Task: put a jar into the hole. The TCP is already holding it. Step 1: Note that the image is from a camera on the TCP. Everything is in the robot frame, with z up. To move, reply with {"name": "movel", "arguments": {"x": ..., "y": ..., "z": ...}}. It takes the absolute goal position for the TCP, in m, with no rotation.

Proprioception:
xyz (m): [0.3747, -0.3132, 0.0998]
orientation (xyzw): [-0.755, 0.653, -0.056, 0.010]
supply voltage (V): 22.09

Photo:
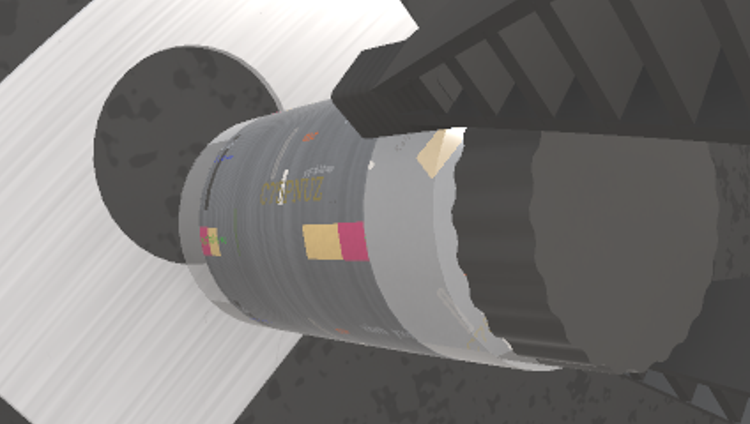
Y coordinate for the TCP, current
-0.3132 m
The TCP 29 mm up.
{"name": "movel", "arguments": {"x": 0.3747, "y": -0.3132, "z": 0.1288}}
